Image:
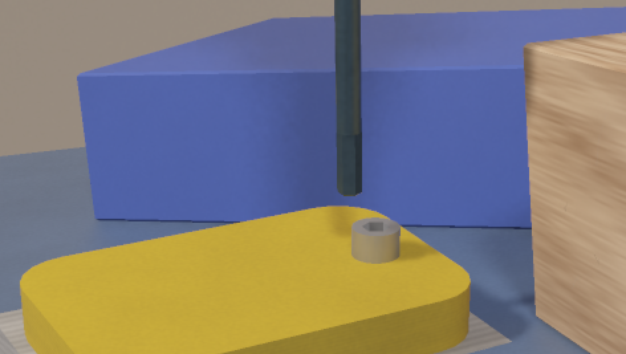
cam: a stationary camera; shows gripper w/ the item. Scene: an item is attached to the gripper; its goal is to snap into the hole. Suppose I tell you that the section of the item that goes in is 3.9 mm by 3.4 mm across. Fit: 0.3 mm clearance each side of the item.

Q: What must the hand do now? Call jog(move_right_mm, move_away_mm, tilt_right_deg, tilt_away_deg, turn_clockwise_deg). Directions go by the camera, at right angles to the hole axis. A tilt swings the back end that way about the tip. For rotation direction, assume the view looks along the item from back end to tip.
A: jog(4.2, 2.4, 1, -1, -1)
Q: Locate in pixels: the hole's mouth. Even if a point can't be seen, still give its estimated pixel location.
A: (376, 226)
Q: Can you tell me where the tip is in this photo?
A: (349, 192)
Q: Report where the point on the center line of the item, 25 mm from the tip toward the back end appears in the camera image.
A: (347, 35)
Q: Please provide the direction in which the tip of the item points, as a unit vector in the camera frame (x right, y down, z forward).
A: [-0.01, 0.92, 0.38]
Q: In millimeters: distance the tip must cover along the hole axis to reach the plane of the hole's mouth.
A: 6.7 mm
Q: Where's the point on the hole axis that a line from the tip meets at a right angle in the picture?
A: (376, 187)
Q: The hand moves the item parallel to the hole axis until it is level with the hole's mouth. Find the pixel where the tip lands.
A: (349, 232)
